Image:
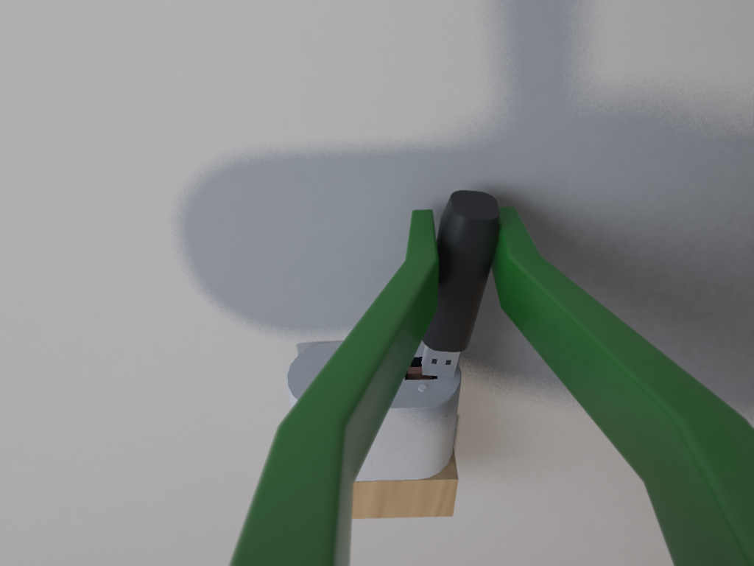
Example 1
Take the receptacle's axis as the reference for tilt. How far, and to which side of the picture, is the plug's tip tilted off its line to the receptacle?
5.9° to the left
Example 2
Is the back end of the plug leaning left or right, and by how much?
Right, 5.9°
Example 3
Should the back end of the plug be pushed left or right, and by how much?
Left, 5.9°
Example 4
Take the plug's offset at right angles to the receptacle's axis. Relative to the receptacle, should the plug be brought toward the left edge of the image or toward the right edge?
It should be brought toward the left edge.
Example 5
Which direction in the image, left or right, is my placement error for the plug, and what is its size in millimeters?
Right, 4 mm
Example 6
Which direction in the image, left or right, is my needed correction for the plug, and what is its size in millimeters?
Left, 4 mm
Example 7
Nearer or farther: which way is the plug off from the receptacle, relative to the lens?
Farther
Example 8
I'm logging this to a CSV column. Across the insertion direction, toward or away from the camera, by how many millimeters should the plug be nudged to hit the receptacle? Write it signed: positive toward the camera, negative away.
1
